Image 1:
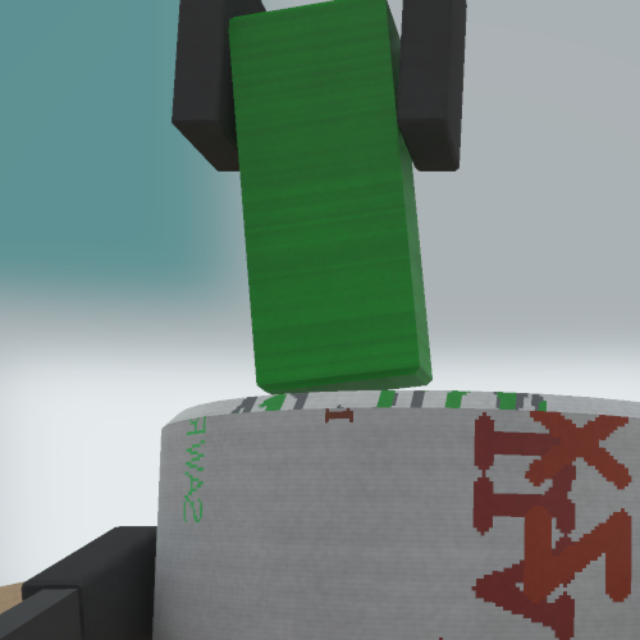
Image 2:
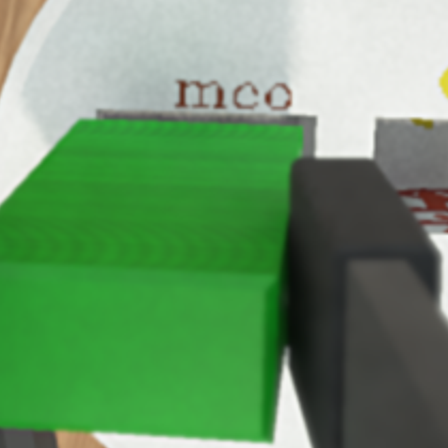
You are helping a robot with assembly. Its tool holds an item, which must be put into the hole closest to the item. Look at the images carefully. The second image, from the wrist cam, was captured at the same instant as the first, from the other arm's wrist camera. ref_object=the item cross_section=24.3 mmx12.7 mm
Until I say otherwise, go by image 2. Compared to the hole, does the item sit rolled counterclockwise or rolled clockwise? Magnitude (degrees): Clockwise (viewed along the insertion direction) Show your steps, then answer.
Across its tip, its midline runs from (88, 173) to (293, 181)
Matched to the hole, that would run from (88, 172) to (293, 183)
So it's rolled about 1° counterclockwise
So: counterclockwise, 1°
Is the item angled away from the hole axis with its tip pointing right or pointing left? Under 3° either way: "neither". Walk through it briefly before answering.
Tip at (190, 177)
50 mm back along its center line: (123, 321)
If it were straight, that would be at (198, 322)
The difference has a component of 74.3 px left
At about 12.89 px/mm, that's 74.3 / 12.89 = 5.8 mm
Its rear end leans asin(5.8 / 50) = 7° that way, so its tip points right
So: right
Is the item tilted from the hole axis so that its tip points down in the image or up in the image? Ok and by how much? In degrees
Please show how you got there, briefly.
Tip at (190, 177)
50 mm back along its center line: (123, 321)
If it were straight, that would be at (198, 322)
The difference has a component of 0.9 px down in the image
At about 12.38 px/mm, that's 0.9 / 12.38 = 0.1 mm
Its rear end leans asin(0.1 / 50) = 0° that way
So: 0°
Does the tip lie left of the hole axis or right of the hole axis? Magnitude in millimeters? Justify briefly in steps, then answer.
Tip at (190, 177), hole at (204, 170)
Gap along the axis ≈ 6.7 mm
Pushed straight in, it lands at (189, 164)
Its miss has a component of 15.5 px left
Scale that way ≈ 8.8 px/mm
Offset = 15.5 / 8.8 = 1.8 mm
So: left, 1.8 mm
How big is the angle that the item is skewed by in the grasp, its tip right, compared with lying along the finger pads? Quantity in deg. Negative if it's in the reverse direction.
8
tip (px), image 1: (348, 388)
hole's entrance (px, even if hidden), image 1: (357, 432)
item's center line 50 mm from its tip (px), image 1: (320, 72)
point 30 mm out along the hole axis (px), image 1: (362, 236)
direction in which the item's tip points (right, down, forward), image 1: [0.10, 0.99, -0.08]
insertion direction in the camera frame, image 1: [-0.02, 1.00, -0.07]
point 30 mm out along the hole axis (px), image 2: (211, 239)
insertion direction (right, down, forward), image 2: [0.03, -0.17, 0.99]
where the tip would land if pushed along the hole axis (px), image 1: (347, 432)
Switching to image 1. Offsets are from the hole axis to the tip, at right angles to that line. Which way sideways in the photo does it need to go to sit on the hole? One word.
right
